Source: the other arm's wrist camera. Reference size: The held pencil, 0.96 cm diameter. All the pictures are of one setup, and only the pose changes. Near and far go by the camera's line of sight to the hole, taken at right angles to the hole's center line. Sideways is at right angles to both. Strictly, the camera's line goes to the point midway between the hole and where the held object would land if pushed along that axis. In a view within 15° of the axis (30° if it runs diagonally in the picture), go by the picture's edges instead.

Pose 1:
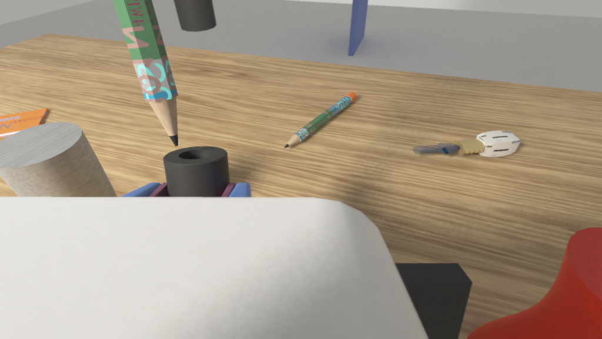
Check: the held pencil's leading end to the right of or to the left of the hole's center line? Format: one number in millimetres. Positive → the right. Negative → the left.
-5.7
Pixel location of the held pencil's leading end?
[176, 145]
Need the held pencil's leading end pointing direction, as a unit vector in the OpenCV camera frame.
[0.11, 0.90, 0.43]

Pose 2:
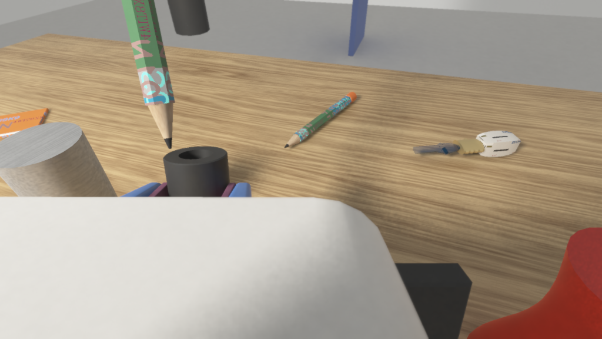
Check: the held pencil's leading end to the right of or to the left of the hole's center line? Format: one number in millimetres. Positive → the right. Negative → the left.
-8.1
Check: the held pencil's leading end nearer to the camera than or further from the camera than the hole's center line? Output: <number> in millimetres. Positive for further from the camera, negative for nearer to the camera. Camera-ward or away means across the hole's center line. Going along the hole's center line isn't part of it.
+9.4
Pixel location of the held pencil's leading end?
[170, 148]
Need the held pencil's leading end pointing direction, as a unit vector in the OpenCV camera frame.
[0.12, 0.97, 0.22]

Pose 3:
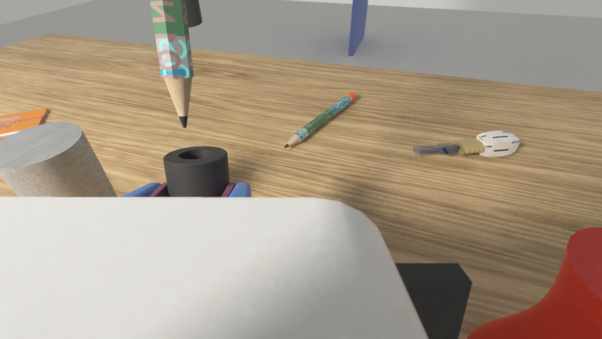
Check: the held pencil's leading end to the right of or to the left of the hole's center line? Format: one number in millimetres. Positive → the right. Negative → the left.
-2.4
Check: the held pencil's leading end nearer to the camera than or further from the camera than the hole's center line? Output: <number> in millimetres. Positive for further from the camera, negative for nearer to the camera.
-0.8
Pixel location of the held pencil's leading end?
[184, 127]
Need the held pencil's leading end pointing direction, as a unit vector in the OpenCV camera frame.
[0.00, 0.94, 0.35]

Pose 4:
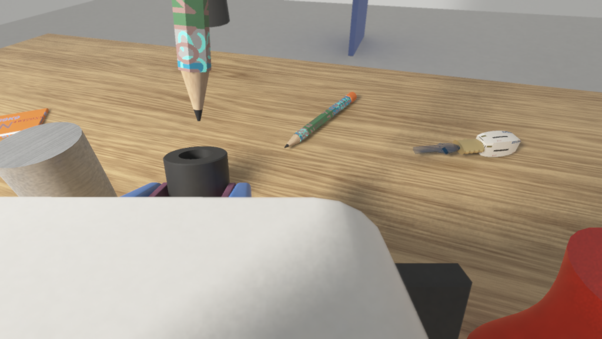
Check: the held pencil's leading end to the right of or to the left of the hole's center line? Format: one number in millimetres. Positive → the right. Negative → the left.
+2.2
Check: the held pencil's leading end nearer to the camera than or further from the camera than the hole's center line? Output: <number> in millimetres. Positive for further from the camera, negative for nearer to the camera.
-3.0
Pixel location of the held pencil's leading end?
[198, 120]
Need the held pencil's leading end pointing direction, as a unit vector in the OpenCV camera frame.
[-0.08, 0.90, 0.43]

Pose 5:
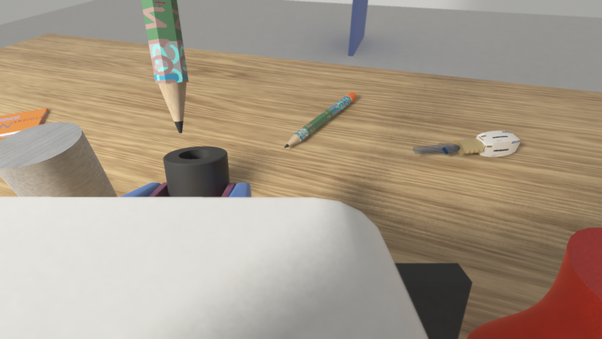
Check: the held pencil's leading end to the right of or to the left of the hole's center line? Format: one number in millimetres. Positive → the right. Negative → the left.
-4.0
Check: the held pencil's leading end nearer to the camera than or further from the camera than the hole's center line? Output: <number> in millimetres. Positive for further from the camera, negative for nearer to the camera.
-1.4
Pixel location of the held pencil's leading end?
[180, 133]
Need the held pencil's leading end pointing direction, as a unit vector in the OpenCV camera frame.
[0.05, 0.96, 0.28]

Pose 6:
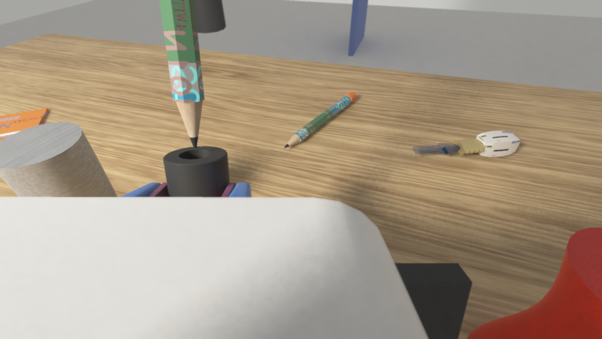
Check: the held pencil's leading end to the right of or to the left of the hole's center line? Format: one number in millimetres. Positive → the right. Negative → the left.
0.0
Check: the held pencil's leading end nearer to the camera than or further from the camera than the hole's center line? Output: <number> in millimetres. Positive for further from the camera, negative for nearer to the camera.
0.0
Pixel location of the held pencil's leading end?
[195, 147]
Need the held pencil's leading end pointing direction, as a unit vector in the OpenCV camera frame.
[0.00, 0.94, 0.35]

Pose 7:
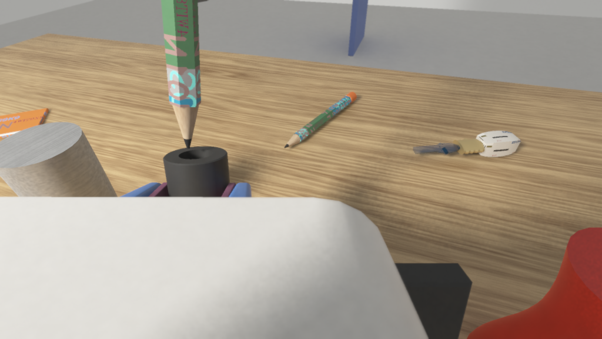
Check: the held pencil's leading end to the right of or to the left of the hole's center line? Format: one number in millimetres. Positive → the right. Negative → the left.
-2.3
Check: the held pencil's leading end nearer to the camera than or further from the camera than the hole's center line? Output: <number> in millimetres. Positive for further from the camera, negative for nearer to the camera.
+2.2
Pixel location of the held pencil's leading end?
[188, 148]
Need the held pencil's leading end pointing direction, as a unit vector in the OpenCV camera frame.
[-0.12, 0.88, 0.46]

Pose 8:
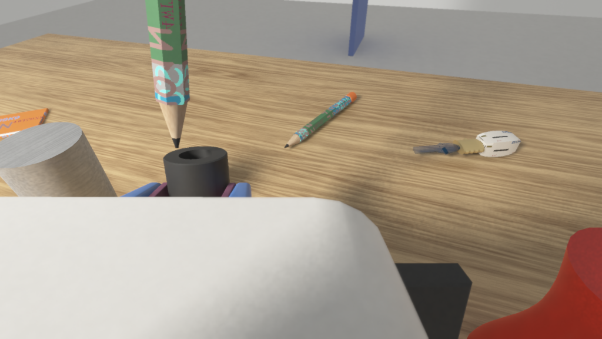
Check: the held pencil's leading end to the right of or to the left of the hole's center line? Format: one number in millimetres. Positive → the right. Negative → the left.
-5.7
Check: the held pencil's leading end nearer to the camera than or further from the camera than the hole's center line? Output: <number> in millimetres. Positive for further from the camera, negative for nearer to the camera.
-1.9
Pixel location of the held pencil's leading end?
[177, 147]
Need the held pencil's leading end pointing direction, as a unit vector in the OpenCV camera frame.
[-0.12, 0.87, 0.47]
